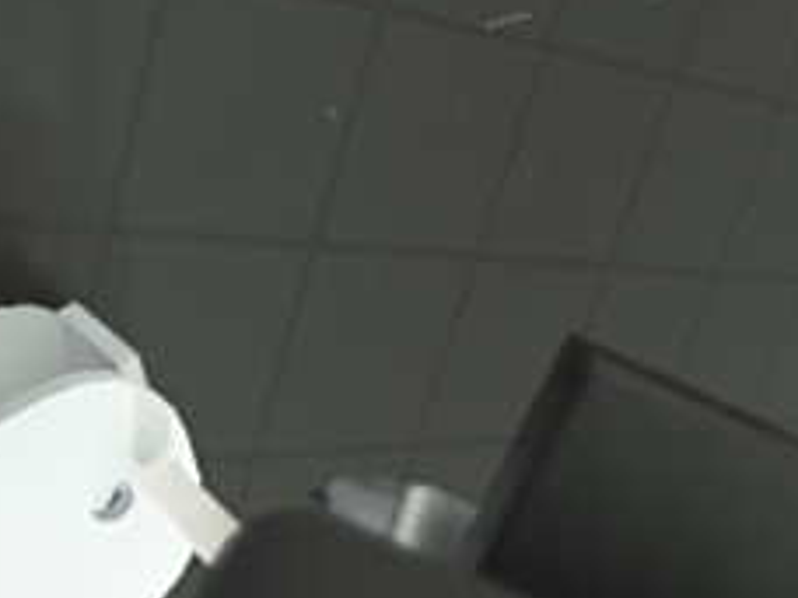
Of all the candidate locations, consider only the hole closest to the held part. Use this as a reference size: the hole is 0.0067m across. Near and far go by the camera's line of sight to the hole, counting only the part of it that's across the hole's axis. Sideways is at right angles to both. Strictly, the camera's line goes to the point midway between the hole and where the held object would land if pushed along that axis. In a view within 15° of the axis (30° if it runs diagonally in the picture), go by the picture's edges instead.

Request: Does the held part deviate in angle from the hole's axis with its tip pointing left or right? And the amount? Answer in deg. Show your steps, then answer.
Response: Tip at (160, 476)
10 mm back along its center line: (198, 518)
If it were straight, that would be at (199, 514)
The difference has a component of 3.0 px left
At about 7.89 px/mm, that's 3.0 / 7.89 = 0.4 mm
Its back end leans asin(0.4 / 10) = 2° that way, so its tip points right
=> right, 2°
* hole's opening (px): (113, 501)
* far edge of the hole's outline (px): (126, 514)
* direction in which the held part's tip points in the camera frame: [-0.56, -0.45, 0.70]
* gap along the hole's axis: 2.8 mm
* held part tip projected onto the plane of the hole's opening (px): (149, 466)
